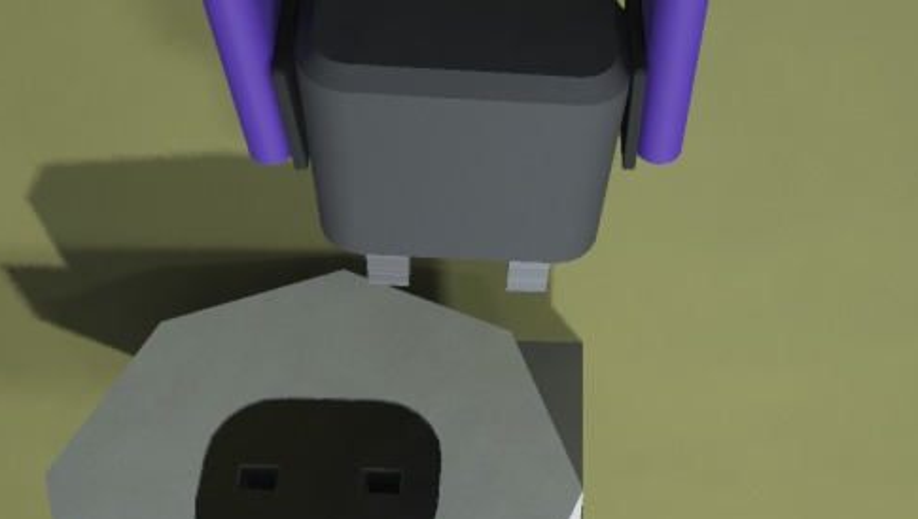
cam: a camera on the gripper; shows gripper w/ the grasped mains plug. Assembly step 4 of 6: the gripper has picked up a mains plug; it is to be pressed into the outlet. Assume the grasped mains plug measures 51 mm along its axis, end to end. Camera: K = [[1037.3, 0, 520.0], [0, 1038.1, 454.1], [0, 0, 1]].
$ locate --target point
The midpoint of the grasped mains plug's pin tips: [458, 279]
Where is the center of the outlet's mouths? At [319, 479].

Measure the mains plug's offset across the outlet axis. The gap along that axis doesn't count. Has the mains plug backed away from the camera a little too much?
Yes
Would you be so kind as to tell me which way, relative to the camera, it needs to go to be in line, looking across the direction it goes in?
Toward the camera
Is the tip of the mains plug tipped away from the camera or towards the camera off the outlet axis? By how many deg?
3 degrees away
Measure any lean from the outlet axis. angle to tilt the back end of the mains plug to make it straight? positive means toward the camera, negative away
-3°
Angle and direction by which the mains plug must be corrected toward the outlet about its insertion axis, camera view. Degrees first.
2° clockwise
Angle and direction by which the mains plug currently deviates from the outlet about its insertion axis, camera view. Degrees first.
2° counterclockwise
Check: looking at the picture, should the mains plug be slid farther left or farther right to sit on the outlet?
Farther left
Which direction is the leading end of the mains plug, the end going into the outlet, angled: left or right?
left
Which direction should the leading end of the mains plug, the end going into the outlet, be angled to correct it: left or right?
right
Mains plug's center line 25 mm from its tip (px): [461, 173]
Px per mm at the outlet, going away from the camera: 4.9
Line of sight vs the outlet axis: 30 degrees
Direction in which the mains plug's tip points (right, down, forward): [-0.07, 0.45, 0.89]
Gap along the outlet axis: 30 mm
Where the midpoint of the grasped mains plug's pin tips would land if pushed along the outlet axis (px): [466, 381]
